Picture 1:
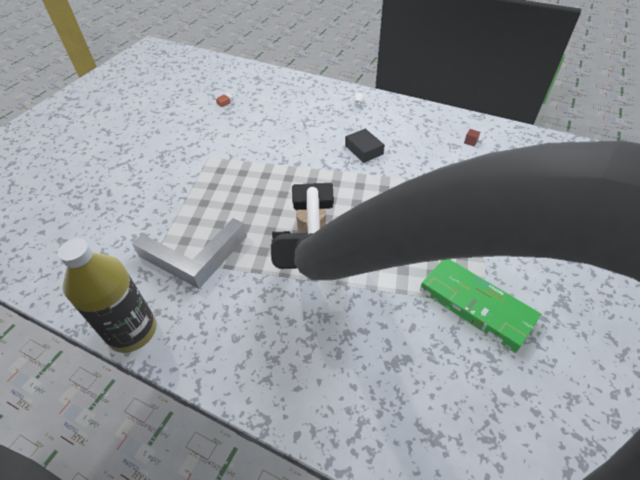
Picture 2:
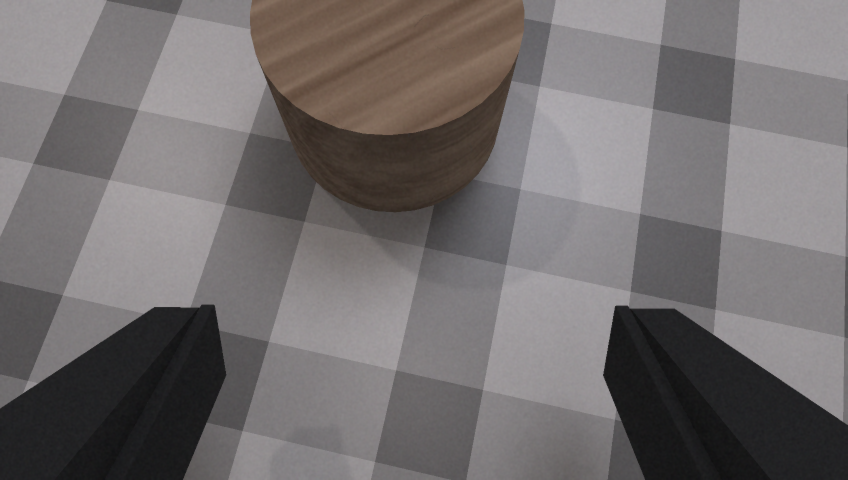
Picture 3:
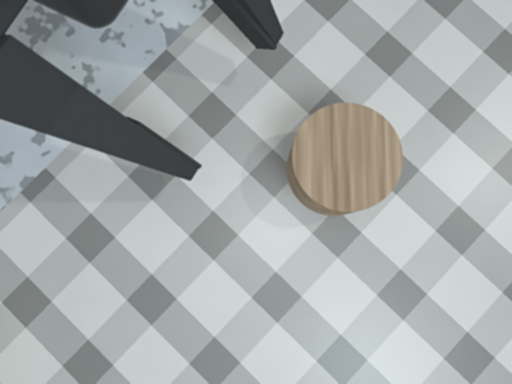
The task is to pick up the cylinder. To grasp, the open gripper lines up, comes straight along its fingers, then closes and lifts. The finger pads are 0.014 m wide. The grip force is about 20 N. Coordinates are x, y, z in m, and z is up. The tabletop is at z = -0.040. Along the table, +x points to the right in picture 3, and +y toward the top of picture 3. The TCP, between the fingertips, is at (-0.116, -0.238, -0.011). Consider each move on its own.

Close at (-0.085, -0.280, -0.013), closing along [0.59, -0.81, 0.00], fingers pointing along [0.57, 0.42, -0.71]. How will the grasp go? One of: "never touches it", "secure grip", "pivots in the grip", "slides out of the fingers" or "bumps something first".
slides out of the fingers

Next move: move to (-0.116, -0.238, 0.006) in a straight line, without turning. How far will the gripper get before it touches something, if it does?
All the way

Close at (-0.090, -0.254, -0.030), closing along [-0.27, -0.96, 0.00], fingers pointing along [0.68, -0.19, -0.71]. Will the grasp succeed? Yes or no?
No
